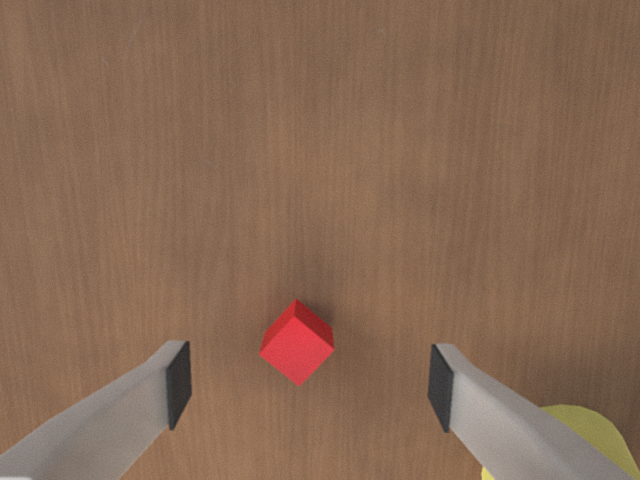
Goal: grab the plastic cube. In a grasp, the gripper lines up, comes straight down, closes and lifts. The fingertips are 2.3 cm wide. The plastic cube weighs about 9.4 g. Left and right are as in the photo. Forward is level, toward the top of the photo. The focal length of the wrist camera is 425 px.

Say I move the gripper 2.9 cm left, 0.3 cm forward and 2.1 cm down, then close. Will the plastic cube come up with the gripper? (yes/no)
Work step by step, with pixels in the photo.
Open fingertips: (136, 337) and (350, 340)
Their height above the table: 0.8 cm
Way in: clear.
The fingers overlap it by 1.4 cm from their tips.
Width at the pads: 2.9 cm
Once gripped, the pads press on it head-on.
Weight: about 9.4 g
Center of mass: (297, 340), 0.1 cm horizontally from the middle of where it's gripped
The pads can hold that.
Answer: yes

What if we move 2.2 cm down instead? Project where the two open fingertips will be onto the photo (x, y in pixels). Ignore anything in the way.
(205, 343) and (415, 346)

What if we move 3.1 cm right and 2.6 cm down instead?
(276, 339) and (481, 341)

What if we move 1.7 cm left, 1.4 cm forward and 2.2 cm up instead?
(119, 360) and (398, 363)

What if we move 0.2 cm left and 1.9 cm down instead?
(199, 346) and (413, 348)
